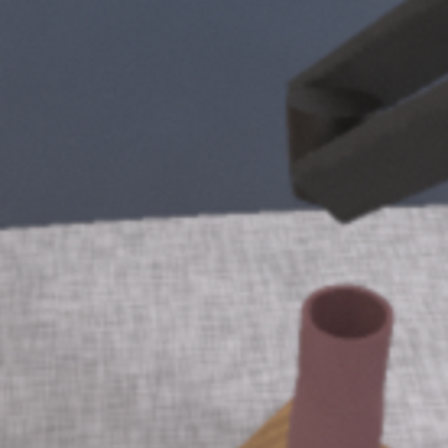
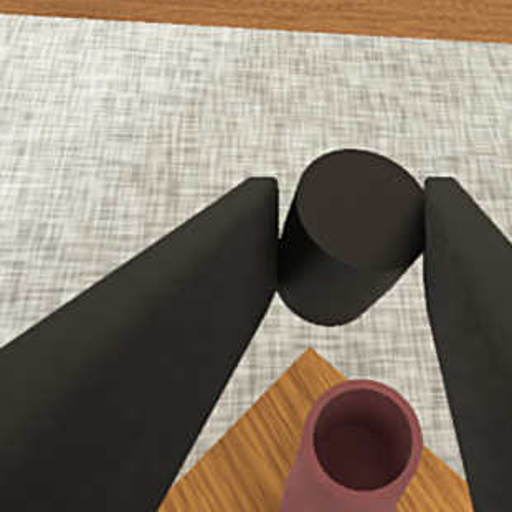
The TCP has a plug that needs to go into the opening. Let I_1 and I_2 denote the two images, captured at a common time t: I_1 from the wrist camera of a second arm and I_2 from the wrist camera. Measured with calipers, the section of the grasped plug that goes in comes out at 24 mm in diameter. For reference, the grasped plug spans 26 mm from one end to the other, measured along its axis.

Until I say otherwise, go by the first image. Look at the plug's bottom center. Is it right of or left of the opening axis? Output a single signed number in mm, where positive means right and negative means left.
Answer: -8

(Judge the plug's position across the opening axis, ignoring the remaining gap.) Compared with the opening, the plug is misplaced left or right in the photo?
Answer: Left

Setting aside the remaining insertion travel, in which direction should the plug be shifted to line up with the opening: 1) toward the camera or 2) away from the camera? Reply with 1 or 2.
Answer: 2

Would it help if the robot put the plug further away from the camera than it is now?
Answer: Yes

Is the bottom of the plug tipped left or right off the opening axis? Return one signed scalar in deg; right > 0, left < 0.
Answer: 1

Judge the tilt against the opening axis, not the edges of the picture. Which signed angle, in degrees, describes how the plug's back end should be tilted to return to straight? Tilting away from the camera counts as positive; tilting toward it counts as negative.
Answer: -10°

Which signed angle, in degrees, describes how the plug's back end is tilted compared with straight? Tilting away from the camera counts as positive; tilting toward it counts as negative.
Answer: +10°

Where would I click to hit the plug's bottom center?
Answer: [329, 191]

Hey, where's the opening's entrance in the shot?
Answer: [347, 313]

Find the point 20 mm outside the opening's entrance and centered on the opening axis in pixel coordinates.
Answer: [352, 263]

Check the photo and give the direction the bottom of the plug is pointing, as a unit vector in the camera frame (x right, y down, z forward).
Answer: [-0.03, 0.82, 0.58]

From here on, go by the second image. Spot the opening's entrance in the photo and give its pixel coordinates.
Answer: [363, 437]

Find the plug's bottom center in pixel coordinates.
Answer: [324, 277]

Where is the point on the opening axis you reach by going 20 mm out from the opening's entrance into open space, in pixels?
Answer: [375, 406]

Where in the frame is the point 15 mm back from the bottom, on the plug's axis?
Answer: [347, 238]

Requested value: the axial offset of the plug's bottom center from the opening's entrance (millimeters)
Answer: 57 mm

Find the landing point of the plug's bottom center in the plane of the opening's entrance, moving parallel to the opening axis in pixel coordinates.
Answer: [301, 391]

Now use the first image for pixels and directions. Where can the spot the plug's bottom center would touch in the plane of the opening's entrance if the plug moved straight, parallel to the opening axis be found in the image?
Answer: [317, 346]

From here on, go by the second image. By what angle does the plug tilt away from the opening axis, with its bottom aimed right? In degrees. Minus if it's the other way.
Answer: -10
